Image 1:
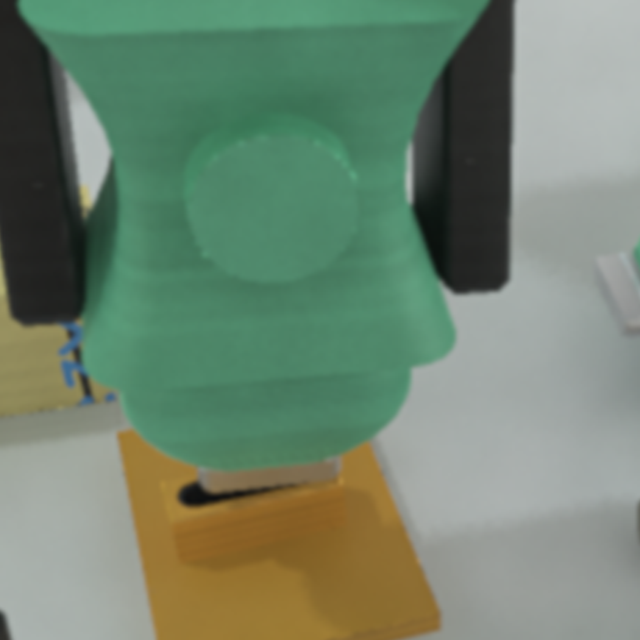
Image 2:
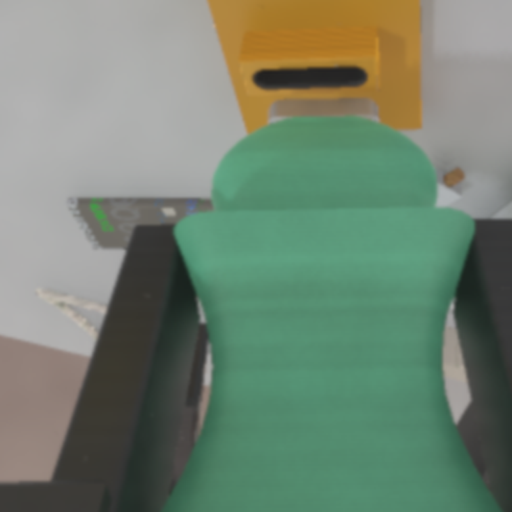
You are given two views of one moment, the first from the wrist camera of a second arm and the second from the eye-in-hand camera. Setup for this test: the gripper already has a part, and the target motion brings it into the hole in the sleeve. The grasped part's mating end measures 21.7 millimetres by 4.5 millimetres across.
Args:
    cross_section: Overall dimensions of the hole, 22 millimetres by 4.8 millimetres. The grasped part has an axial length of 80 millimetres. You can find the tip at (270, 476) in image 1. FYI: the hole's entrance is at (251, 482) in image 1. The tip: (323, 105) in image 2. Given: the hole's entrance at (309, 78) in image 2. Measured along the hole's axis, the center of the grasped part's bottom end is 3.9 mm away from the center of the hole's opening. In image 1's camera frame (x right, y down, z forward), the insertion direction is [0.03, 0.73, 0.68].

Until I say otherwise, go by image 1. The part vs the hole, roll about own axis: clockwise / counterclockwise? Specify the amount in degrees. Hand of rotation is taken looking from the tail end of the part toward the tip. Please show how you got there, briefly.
Across its tip, its midline runs from (203, 483) to (336, 470)
Matched to the hole, that would run from (204, 488) to (334, 465)
So it's rolled about 6° clockwise
Final answer: 6° clockwise
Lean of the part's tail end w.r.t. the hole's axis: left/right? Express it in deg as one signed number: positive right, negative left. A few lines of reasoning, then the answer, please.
Tip at (270, 476)
50 mm back along its center line: (258, 191)
If it were straight, that would be at (227, 183)
The difference has a component of 29.4 px right
At about 8.1 px/mm, that's 29.4 / 8.1 = 3.6 mm
Its tail end leans asin(3.6 / 50) = 4° that way, so its tip points left
Final answer: 4
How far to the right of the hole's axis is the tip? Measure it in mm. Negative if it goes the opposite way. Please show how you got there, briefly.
Tip at (270, 476), hole at (251, 482)
Gap along the axis ≈ 3.9 mm
Pushed straight in, it lands at (273, 495)
Its miss has a component of 19.2 px right
Scale that way ≈ 6.49 px/mm
Offset = 19.2 / 6.49 = 3.0 mm
Final answer: 3.0
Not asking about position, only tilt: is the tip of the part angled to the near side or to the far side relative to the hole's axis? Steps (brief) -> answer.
If it were straight, the part would be seen about 48° from end-on
It's seen about 45° from end-on
Its tail end leans 48 - 45 = 3° to the near side, so its tip points to the far side
Final answer: Far side
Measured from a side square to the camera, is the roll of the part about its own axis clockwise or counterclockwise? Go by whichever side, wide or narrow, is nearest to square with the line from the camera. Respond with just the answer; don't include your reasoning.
Counterclockwise
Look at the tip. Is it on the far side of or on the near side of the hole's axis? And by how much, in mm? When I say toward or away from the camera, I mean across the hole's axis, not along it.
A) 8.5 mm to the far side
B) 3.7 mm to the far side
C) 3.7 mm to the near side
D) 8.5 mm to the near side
C
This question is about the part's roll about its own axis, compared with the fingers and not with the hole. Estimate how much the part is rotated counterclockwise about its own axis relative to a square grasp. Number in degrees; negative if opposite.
0
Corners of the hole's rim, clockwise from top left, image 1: (180, 487), (315, 457), (322, 476), (185, 507)
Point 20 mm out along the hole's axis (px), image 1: (235, 381)
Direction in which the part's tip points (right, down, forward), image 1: [-0.05, 0.71, 0.70]
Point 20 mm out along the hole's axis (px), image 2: (301, 156)
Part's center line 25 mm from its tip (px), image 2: (325, 212)
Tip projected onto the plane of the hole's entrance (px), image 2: (324, 91)
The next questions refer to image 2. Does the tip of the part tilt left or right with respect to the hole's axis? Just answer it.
Left
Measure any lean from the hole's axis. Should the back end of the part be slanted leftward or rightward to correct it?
It should be slanted leftward.
